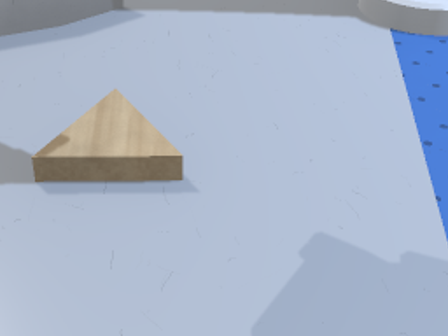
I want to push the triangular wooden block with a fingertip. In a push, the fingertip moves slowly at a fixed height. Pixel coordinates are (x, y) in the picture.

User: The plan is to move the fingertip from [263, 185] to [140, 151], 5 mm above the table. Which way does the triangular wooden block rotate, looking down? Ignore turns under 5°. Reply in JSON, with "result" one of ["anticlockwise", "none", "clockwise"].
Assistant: {"result": "clockwise"}
